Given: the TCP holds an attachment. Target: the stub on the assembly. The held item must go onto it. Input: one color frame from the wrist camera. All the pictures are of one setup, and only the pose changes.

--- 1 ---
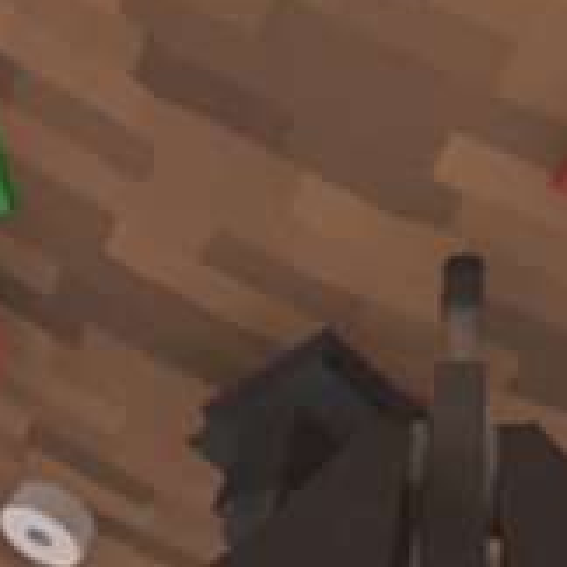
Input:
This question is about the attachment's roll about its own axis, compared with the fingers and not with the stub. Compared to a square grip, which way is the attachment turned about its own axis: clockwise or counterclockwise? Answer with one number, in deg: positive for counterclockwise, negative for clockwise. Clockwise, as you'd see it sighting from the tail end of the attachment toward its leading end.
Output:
0.0

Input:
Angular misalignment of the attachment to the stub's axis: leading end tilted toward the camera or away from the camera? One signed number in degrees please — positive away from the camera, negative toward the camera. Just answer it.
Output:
-0.2

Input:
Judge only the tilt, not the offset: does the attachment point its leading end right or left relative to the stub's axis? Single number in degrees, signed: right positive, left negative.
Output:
0.3

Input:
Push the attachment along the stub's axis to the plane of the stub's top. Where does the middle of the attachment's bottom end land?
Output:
(461, 365)

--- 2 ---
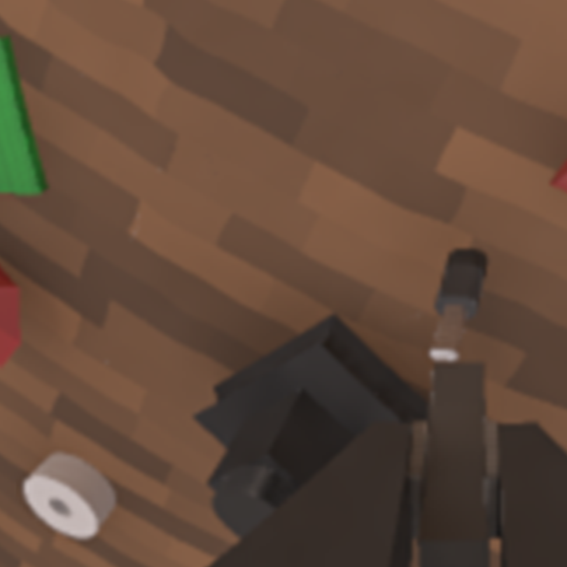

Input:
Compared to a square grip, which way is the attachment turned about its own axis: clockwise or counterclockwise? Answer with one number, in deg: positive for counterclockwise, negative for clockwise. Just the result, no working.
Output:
0.0

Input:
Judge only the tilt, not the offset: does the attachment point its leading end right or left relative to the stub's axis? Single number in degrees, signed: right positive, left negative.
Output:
-5.6

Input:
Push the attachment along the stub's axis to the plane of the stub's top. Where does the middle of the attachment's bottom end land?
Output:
(463, 355)

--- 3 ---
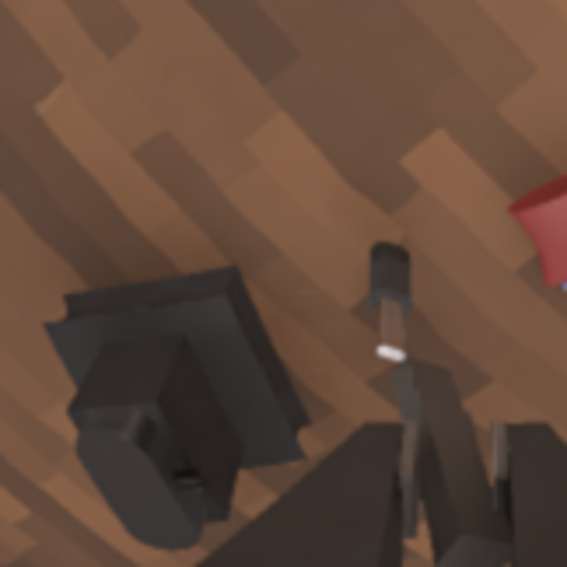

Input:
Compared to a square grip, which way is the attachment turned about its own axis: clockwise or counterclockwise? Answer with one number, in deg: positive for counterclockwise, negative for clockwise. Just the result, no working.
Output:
-30.5

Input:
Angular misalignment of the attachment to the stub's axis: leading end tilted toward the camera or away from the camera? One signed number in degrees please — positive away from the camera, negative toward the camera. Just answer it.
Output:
-0.6

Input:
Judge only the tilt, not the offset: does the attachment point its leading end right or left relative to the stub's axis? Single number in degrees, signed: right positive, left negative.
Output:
-6.7

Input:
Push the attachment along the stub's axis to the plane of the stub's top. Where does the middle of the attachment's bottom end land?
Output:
(419, 360)

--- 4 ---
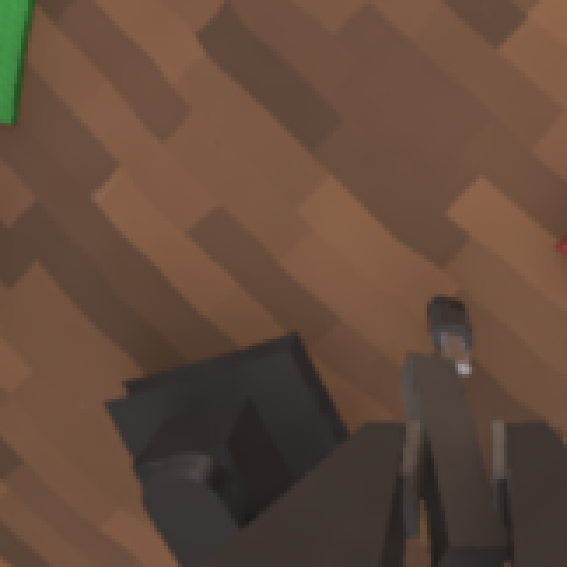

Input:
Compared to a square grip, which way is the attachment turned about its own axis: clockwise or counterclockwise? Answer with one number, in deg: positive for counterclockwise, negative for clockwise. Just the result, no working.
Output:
-20.0

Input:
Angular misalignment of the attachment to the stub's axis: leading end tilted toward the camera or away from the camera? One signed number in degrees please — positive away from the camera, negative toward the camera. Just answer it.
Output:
-19.8

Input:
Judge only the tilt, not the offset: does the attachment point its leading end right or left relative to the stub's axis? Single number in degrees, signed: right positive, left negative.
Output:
-3.8

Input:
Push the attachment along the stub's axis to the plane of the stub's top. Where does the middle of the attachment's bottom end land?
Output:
(426, 360)
